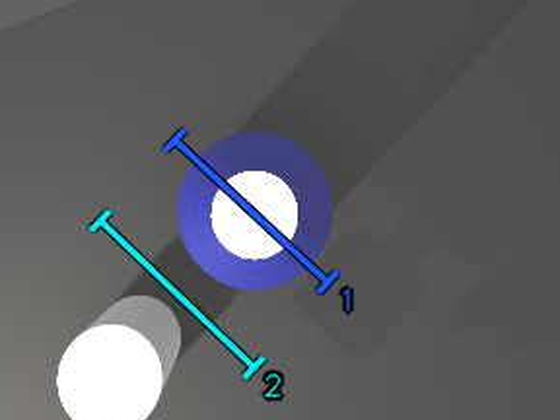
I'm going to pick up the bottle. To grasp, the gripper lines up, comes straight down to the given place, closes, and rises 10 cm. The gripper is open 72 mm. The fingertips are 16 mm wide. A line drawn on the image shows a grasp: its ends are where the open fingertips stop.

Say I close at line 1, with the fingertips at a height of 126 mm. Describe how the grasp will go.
It's held firmly, and lifts cleanly.
